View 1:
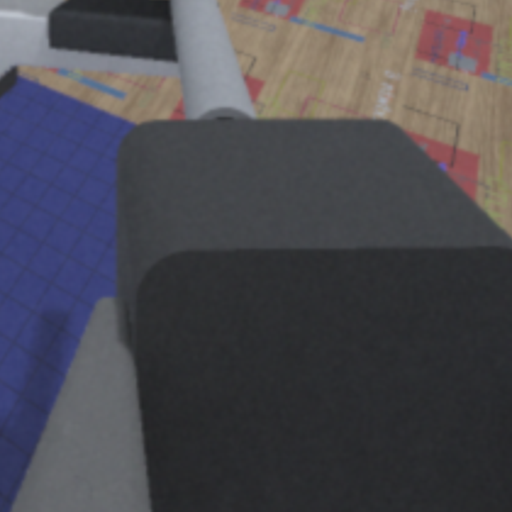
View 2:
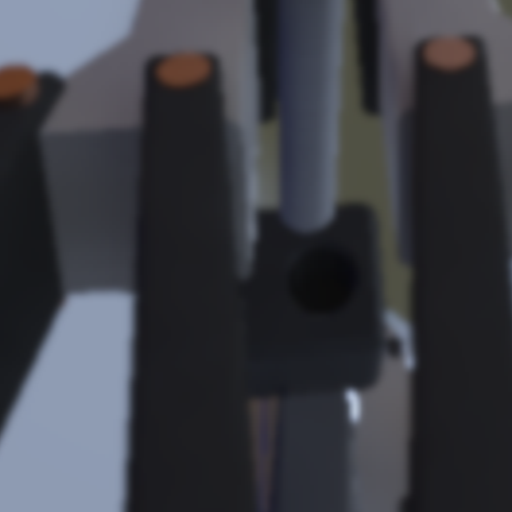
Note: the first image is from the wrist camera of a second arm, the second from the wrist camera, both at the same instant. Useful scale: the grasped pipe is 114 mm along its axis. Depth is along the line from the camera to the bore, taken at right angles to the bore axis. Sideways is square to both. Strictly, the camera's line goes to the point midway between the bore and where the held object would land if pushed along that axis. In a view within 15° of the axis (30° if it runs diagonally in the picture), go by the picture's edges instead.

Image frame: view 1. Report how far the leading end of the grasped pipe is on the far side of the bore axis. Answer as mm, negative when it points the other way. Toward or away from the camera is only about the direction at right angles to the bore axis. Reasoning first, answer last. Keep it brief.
View 1: tip at [226, 143], bore at [249, 228]
View 2: tip at [306, 206], bore at [322, 277]
Let g be the gap along the axis, d the offset away from view 1's camera, and s the offset to the right in view 1
s ≈ 1.4 mm
In view 1 it looks 9.2 mm out along the axis: 0.56 g - 0.83 d + 0.01 s = 9.2
In view 2 it looks -3.0 mm across the axis (right is positive): -0.94 d + 0.33 s = -3.0
Solving: g = 21.9 mm, d = 3.7 mm
So: 3.7

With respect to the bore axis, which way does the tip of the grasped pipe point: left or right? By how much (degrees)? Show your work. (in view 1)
Tip at [226, 143]
50 mm back along its center line: [196, 16]
If it were straight, that would be at [169, 17]
The difference has a component of 25.8 px right
At about 5.07 px/mm, that's 25.8 / 5.07 = 5.1 mm
Its tail end leans asin(5.1 / 50) = 6° that way, so its tip points left
So: left, 6°

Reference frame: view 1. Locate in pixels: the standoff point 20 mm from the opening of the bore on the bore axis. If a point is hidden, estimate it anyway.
[207, 128]

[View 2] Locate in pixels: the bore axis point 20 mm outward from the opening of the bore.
[323, 225]

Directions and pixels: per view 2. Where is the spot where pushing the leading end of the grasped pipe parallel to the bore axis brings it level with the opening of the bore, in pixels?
[306, 263]

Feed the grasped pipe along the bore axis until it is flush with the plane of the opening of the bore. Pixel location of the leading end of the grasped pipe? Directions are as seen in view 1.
[277, 257]

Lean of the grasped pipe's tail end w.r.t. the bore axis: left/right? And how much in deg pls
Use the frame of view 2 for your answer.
0°
